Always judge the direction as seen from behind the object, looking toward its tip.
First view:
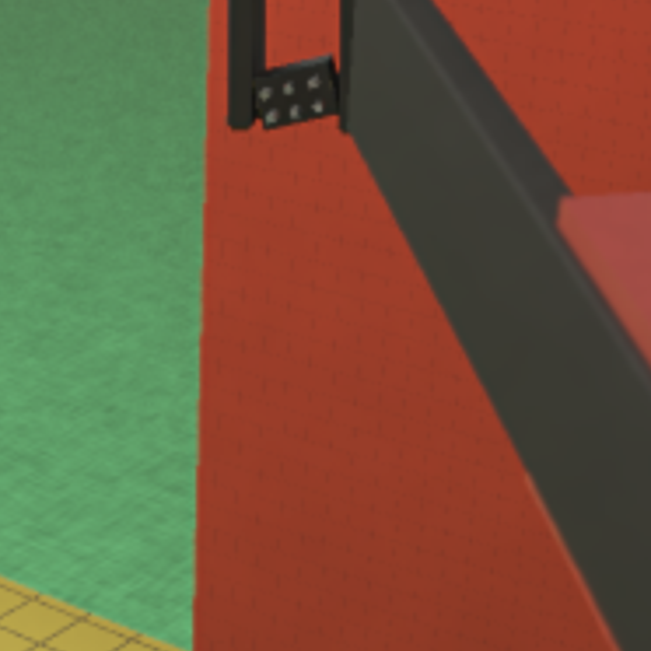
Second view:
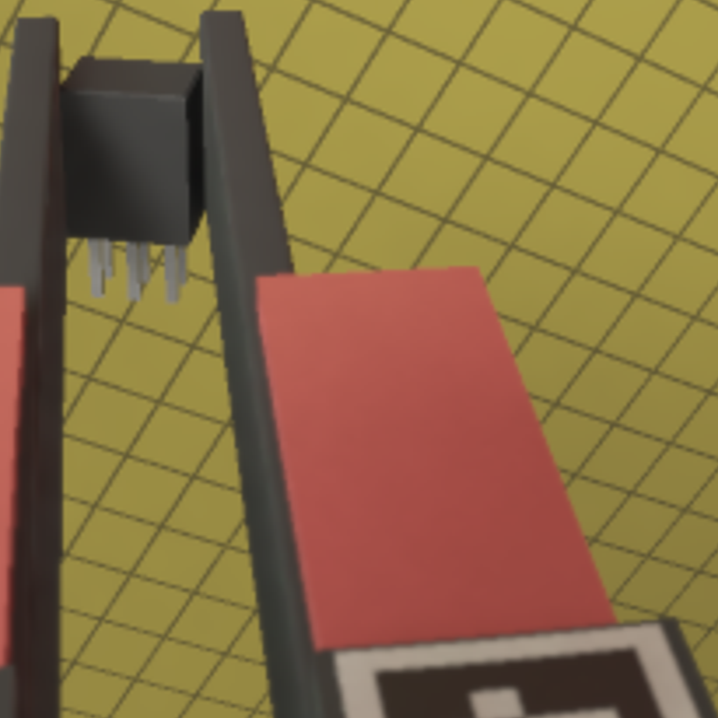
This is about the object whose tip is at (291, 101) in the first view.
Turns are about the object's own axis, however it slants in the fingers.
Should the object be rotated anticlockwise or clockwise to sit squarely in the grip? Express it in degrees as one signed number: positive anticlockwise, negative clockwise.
15
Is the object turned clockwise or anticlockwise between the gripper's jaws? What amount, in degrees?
Clockwise, 15 deg
